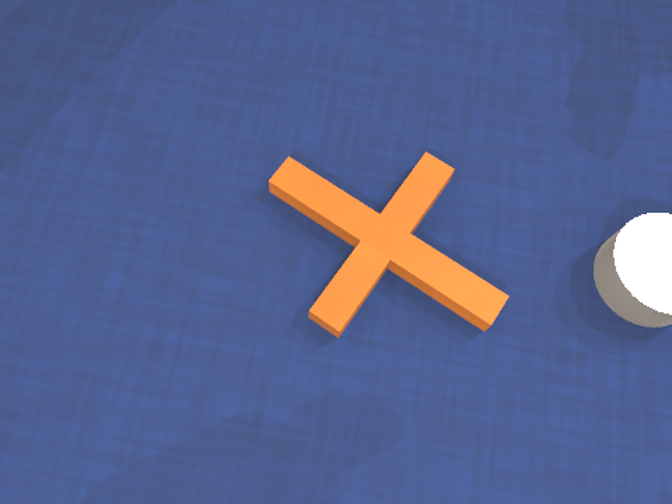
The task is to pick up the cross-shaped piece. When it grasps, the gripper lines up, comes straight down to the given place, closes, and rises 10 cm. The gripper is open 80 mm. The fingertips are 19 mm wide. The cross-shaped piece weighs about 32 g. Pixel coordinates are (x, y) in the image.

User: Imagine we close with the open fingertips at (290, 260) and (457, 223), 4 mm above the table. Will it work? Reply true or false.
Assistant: true
